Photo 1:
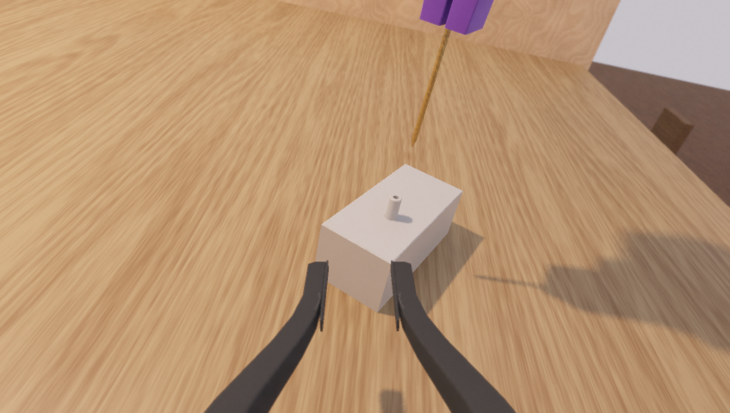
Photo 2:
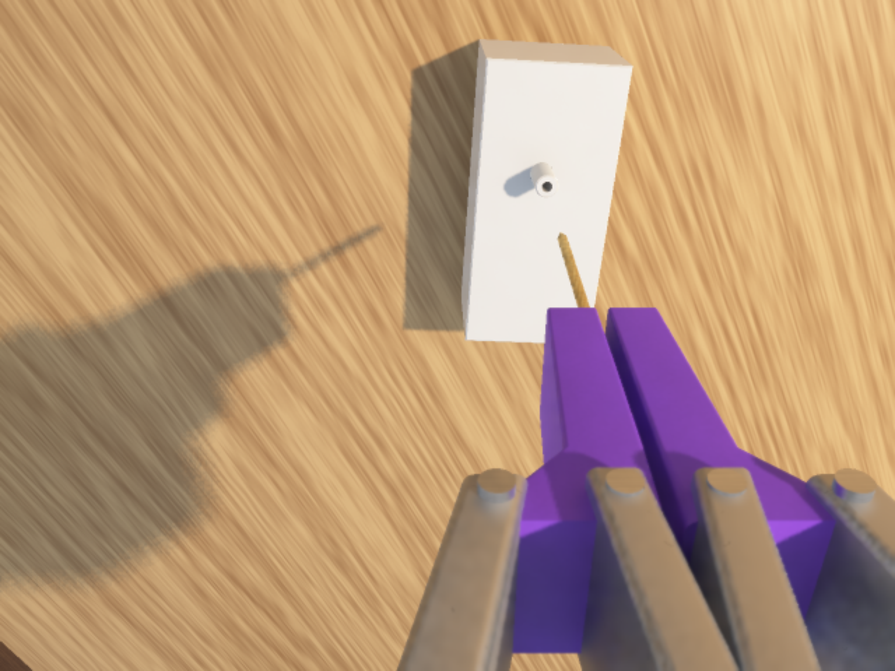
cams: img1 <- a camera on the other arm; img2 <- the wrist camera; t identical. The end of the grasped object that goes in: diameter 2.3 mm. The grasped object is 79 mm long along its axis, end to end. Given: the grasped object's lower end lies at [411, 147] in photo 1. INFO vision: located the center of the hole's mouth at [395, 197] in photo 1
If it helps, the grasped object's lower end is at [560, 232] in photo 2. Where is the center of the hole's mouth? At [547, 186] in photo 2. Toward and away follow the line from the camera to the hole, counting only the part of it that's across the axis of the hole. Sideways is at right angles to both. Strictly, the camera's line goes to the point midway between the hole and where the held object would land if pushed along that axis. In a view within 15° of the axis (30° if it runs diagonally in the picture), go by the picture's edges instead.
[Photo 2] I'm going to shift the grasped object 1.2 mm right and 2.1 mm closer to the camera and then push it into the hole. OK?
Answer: Yes. It's already straight, so go ahead.
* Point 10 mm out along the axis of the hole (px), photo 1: [400, 179]
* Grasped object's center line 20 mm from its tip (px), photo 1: [424, 106]
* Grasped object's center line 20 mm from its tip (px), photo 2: [571, 268]
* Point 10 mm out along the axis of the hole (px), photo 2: [552, 199]
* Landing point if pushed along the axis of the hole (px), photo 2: [545, 195]
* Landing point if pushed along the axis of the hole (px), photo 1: [398, 195]
